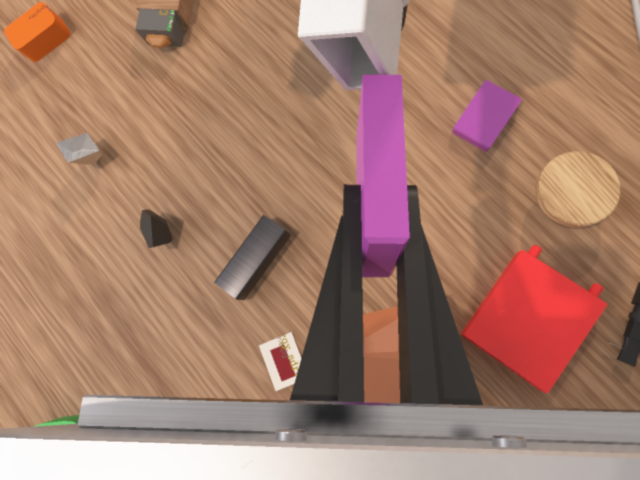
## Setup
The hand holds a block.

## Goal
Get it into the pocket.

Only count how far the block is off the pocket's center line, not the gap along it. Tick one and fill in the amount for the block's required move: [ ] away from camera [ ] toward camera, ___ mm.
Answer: Toward camera, 15.2 mm
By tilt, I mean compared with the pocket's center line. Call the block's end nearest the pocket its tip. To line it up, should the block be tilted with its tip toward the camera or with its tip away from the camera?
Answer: Tilt it 20° with its tip toward the camera.
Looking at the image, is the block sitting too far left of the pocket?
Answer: No
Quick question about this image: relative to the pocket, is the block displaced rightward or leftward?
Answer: It's displaced rightward.
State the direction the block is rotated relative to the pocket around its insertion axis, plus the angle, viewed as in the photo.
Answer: clockwise, 18°
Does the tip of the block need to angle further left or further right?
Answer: Further right
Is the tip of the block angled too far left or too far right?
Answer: Too far left
